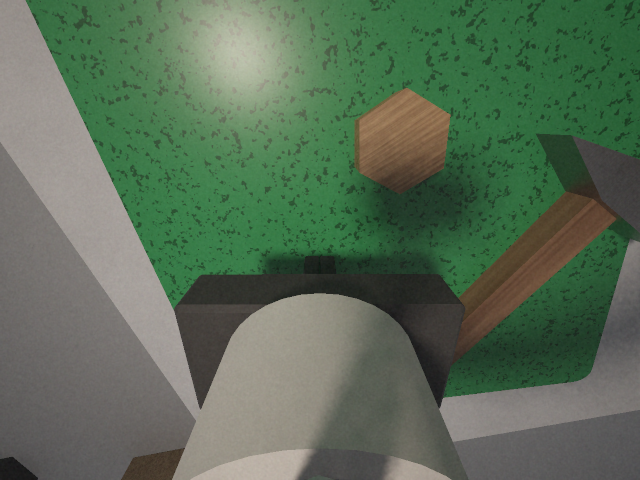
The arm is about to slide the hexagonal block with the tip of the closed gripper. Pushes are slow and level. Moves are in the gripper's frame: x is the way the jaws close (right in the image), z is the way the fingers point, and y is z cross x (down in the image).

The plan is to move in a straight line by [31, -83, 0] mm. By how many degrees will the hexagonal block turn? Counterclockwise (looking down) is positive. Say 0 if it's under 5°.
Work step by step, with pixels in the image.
The push goes from [319, 273] to [377, 138].
In the image, it goes mostly up.
The center of mass is at [397, 143].
The push's line passes left of the center of mass.
Pushing up, left of the center of mass, turns it clockwise.
Answer: -39
